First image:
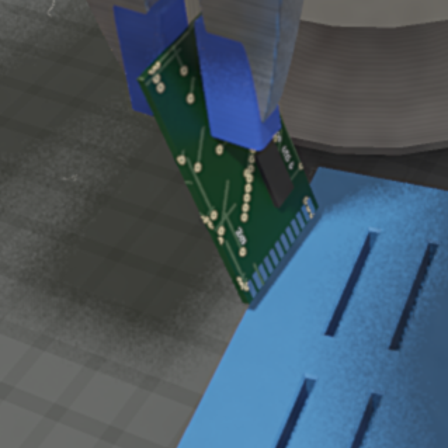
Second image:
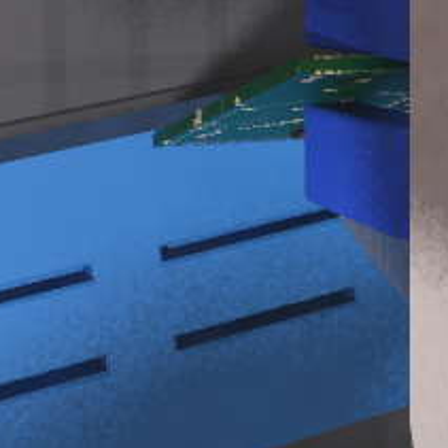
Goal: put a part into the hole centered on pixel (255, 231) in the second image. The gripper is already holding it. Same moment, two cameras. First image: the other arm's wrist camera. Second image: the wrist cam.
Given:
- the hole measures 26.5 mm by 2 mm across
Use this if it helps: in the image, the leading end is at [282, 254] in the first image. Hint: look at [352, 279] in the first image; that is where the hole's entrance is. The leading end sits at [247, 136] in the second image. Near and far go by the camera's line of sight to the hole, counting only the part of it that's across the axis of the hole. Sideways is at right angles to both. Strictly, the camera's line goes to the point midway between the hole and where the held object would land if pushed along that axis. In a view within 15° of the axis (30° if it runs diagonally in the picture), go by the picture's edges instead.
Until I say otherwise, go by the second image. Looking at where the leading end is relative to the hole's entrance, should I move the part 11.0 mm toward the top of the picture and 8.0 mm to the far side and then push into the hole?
Not yet. That move goes the wrong way. Tilt the part's back end 13° toward the bottom of the picture and 8° to the far side, pivoting on its leading end. Roll it 9° counterclockwise, as seen from its back end. Shift the part 11.0 mm toward the bottom of the picture and 8.0 mm to the far side. Then slide it straight in.
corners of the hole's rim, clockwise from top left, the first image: [369, 228], [379, 230], [334, 335], [323, 333]
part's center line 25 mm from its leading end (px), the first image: [237, 152]
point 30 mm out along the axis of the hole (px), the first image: [343, 163]
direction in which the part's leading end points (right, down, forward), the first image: [0.26, 0.83, 0.50]
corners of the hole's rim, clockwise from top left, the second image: [161, 247], [341, 202], [344, 216], [163, 262]
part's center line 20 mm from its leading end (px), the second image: [303, 113]
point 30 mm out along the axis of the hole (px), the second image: [353, 285]
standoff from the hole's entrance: 3.5 mm
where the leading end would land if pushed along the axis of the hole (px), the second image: [238, 133]
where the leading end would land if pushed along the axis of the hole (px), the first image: [284, 266]
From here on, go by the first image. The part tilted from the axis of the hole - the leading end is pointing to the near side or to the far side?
near side
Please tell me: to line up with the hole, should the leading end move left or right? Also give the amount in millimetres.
right, 12.5 mm
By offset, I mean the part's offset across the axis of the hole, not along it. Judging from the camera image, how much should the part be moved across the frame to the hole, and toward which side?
12.5 mm toward the right
